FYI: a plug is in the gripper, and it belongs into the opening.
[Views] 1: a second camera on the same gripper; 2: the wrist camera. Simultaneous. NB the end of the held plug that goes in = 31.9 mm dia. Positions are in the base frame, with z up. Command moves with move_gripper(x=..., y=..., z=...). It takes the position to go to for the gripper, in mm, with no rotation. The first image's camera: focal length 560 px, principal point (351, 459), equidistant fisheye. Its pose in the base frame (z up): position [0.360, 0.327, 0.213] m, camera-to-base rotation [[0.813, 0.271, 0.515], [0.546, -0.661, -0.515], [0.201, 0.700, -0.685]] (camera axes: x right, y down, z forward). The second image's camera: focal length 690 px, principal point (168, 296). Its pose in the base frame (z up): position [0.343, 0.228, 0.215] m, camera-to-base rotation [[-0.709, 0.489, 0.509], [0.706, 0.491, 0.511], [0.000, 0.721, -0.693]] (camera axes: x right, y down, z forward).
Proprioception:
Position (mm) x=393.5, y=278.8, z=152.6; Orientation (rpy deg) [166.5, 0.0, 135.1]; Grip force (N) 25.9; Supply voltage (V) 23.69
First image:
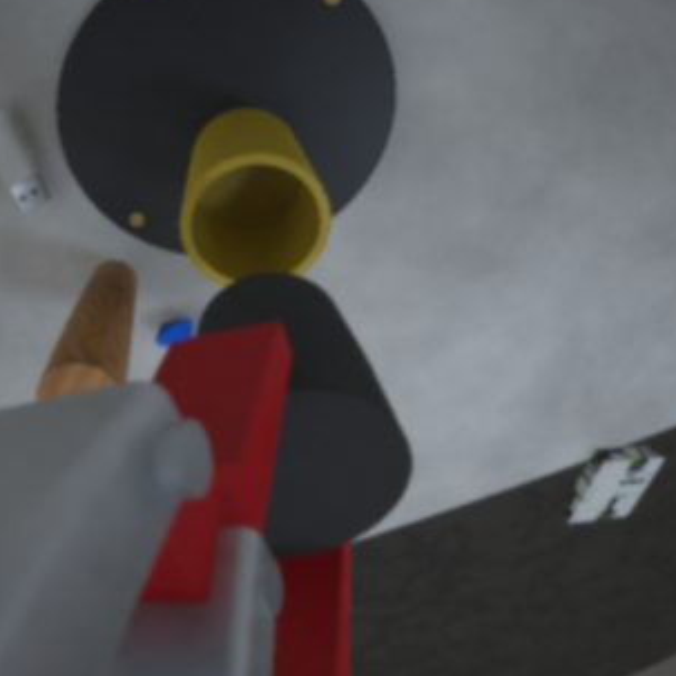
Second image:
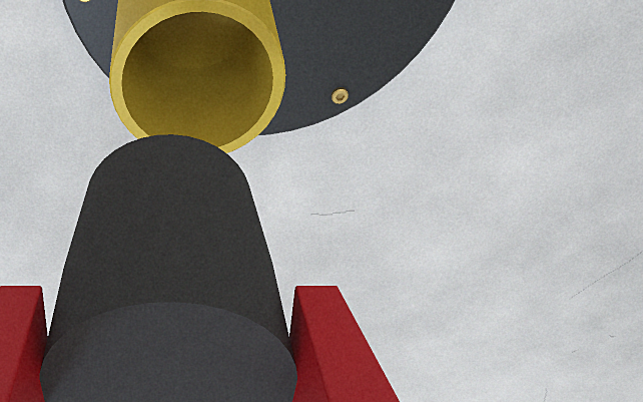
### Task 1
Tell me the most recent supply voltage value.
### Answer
23.69 V
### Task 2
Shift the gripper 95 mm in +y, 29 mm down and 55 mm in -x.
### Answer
move_gripper(x=338.5, y=373.8, z=123.6)
